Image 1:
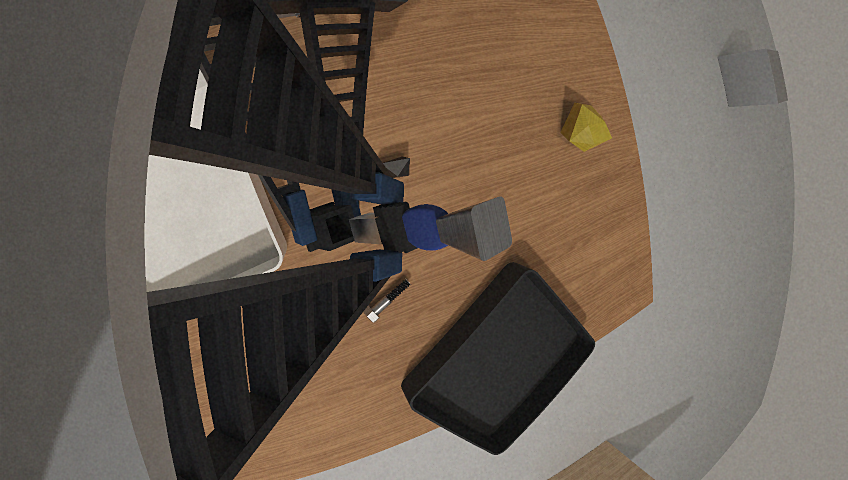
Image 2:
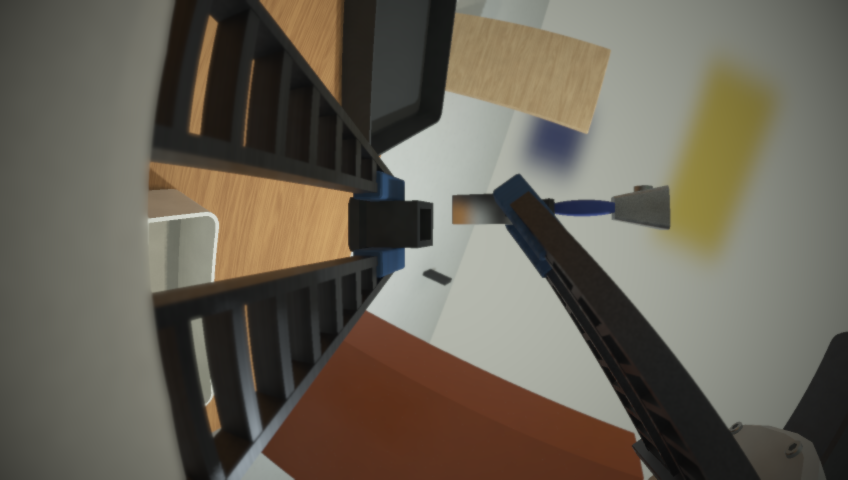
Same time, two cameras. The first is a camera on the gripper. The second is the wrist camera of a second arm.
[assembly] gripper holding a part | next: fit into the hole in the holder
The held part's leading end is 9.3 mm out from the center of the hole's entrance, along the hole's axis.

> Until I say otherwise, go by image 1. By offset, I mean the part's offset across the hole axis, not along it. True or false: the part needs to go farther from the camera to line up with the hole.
False
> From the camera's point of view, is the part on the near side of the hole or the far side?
The far side.
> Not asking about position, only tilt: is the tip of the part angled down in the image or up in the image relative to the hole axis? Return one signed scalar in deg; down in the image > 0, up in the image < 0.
1
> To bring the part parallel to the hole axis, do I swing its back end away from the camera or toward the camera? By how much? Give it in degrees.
0°
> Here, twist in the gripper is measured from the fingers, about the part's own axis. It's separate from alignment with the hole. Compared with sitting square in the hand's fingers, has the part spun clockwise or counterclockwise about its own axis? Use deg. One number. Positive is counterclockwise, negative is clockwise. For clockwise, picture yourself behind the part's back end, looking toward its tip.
19
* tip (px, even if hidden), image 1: x=361, y=227
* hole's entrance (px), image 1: x=340, y=227
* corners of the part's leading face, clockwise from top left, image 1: x=348, y=219, x=367, y=213, x=373, y=234, x=354, y=241
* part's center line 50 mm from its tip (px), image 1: x=455, y=227
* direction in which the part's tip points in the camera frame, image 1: [-0.62, -0.03, 0.78]
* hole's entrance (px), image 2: x=425, y=224
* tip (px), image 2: x=456, y=210
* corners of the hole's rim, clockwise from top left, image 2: x=420, y=207, x=431, y=208, x=431, y=239, x=420, y=240
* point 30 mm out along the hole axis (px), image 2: x=524, y=224
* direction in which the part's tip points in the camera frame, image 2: [-0.93, 0.00, 0.37]
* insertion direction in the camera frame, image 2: [-0.94, -0.02, 0.35]
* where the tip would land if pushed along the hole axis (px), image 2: x=427, y=210
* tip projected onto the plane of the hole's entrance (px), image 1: x=350, y=226
